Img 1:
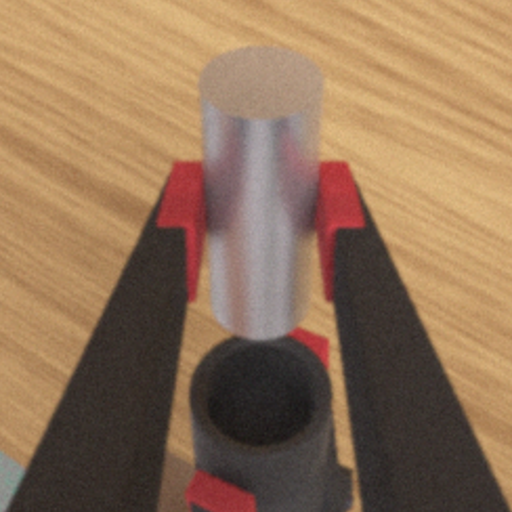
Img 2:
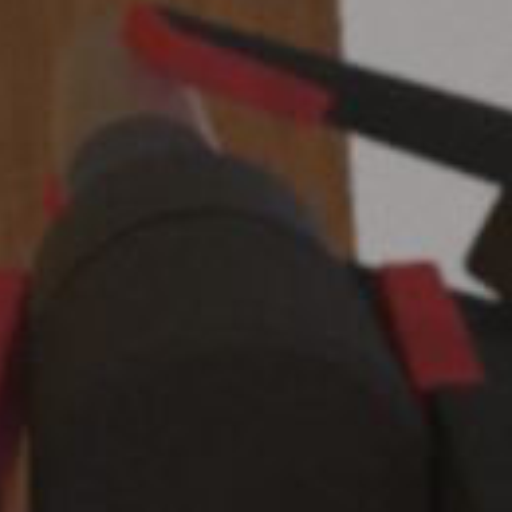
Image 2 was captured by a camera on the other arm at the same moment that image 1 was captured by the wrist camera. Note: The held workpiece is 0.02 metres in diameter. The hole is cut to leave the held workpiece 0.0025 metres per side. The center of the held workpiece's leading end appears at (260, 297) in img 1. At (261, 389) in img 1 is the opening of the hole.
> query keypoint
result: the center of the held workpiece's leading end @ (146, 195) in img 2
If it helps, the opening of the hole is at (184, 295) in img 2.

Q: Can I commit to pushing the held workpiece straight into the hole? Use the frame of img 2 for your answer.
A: Yes. It's lined up and straight, so push it straight in.
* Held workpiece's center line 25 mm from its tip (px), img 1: (261, 207)
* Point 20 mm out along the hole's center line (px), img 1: (261, 332)
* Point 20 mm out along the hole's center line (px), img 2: (167, 227)
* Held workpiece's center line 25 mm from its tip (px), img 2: (131, 134)
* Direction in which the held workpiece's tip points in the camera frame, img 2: [0.13, 0.31, -0.94]
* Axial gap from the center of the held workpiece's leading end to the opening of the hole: 28.4 mm
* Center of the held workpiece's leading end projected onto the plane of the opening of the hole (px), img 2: (166, 286)
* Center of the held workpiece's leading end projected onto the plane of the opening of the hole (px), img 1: (260, 380)
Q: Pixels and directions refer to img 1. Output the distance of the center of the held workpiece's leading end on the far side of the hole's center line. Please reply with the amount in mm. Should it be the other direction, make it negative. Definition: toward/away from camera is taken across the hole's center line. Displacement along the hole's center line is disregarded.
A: 2.1
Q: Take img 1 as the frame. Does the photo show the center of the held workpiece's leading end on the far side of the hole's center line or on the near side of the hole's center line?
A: Far side
